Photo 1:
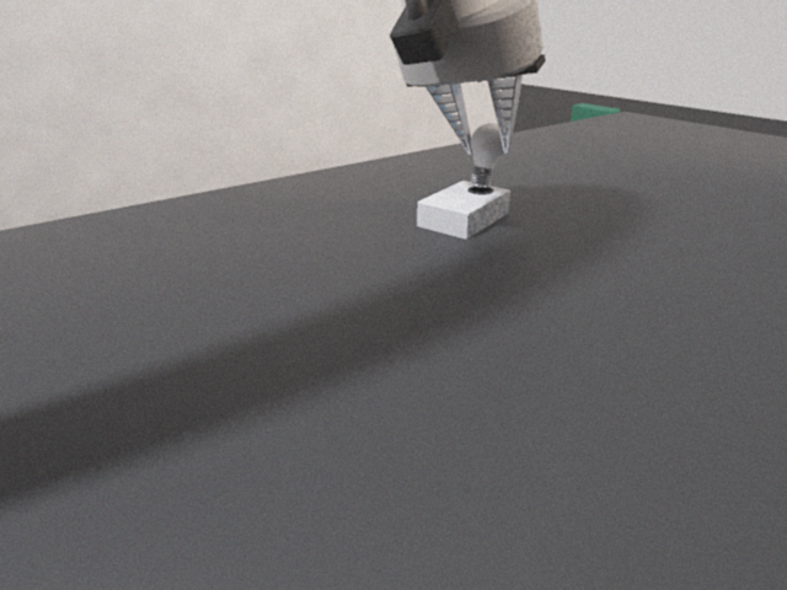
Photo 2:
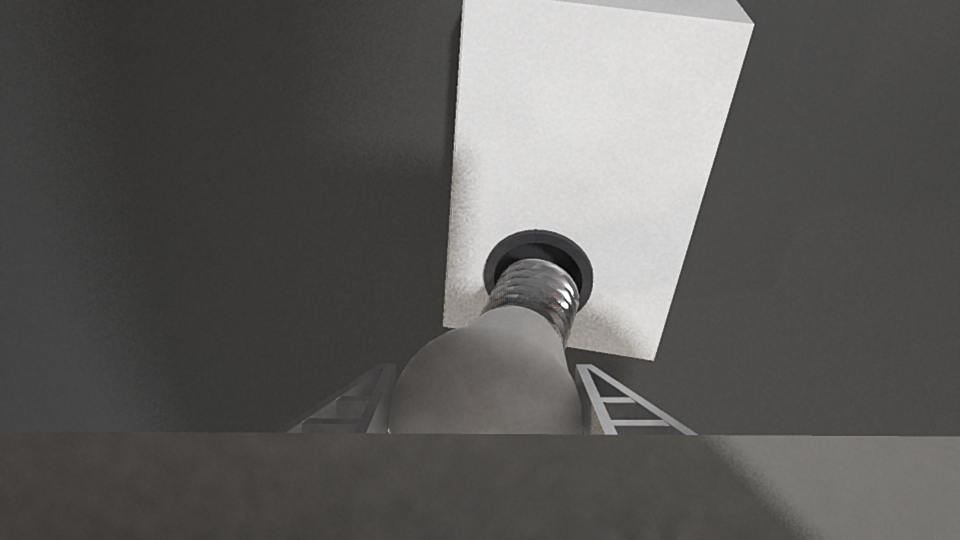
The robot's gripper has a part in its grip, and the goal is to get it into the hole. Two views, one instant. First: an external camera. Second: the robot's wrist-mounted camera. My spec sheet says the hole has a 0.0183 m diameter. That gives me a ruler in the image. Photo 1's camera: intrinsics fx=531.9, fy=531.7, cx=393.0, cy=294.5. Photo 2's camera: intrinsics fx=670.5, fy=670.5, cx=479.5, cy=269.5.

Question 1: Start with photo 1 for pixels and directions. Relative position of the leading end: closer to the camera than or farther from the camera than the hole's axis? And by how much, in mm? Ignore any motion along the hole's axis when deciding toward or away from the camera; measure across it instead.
Closer, 0.4 mm

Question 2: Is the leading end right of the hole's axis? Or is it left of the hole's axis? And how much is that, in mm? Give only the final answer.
Left, 0.8 mm

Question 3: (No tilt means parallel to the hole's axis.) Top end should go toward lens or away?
away

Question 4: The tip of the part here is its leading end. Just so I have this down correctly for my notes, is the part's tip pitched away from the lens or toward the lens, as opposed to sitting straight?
Away

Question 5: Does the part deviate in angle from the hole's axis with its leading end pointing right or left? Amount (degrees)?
Left, 8°

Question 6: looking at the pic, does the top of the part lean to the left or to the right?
right
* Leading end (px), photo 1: (480, 183)
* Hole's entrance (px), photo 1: (480, 189)
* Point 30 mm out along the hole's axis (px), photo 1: (483, 154)
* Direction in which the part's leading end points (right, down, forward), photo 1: [-0.11, 0.83, 0.55]
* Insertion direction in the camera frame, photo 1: [0.01, 0.87, 0.48]
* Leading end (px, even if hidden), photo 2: (538, 292)
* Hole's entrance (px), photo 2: (537, 280)
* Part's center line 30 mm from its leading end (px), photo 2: (496, 395)
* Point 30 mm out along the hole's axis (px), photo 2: (522, 379)
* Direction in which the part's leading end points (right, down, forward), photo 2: [0.30, -0.53, 0.79]
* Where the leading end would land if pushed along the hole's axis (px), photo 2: (540, 278)
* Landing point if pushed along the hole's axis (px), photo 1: (479, 189)
